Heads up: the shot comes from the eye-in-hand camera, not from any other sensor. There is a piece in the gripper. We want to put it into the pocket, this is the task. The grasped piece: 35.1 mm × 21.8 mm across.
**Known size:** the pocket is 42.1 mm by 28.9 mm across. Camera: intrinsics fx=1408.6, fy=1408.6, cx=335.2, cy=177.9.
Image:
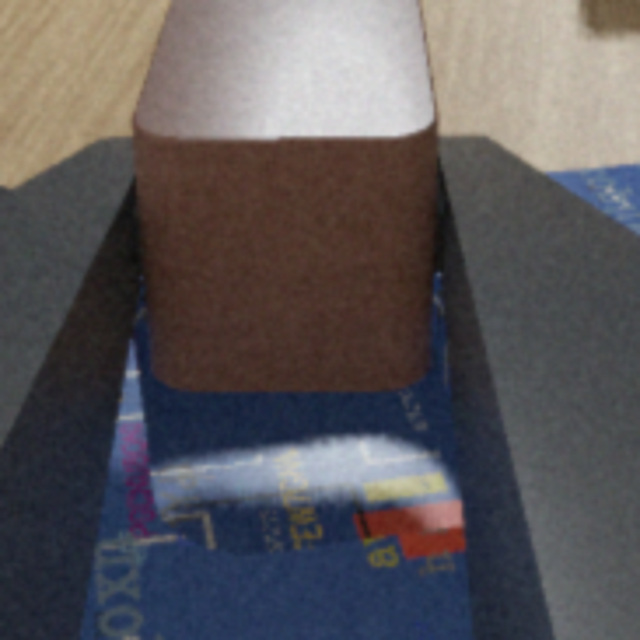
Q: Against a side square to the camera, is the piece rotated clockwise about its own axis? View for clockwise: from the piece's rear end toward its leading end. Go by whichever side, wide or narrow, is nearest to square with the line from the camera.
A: yes
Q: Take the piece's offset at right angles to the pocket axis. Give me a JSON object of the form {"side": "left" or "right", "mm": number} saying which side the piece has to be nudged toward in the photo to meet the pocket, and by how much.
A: {"side": "right", "mm": 1.3}
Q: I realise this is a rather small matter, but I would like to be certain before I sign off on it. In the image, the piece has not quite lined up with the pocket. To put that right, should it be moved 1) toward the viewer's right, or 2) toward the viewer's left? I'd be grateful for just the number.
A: 1
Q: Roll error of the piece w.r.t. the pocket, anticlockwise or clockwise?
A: clockwise
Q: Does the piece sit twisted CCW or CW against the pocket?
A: It sits twisted 11.6° CW.
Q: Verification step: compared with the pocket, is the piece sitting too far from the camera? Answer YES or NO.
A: YES
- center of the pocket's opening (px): (313, 371)
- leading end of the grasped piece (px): (296, 275)
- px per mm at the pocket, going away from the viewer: 6.8
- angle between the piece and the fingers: 90.0°
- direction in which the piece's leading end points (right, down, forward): [0.01, 0.89, 0.45]
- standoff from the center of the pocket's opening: 5.3 mm
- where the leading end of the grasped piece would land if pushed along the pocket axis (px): (297, 327)
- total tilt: 0.0°
